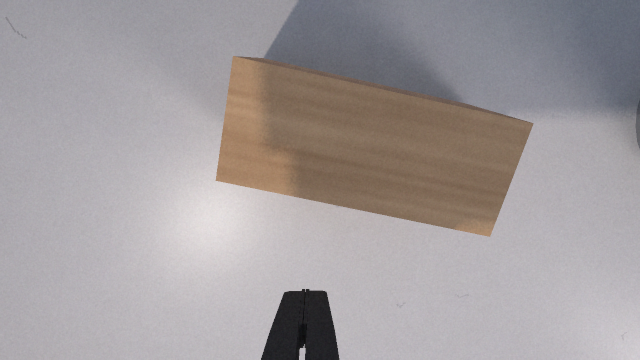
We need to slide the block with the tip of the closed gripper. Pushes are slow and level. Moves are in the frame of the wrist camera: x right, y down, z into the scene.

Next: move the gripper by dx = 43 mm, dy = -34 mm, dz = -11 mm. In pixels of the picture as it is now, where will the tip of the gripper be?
(471, 179)

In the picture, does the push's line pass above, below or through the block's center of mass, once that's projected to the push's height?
Below it

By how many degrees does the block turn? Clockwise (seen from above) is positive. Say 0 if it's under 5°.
-23

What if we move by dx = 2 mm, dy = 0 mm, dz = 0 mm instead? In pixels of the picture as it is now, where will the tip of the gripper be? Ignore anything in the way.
(314, 299)

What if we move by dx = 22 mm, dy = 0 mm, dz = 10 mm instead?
(378, 289)

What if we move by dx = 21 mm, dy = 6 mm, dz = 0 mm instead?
(378, 319)

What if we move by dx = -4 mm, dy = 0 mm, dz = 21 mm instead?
(296, 280)
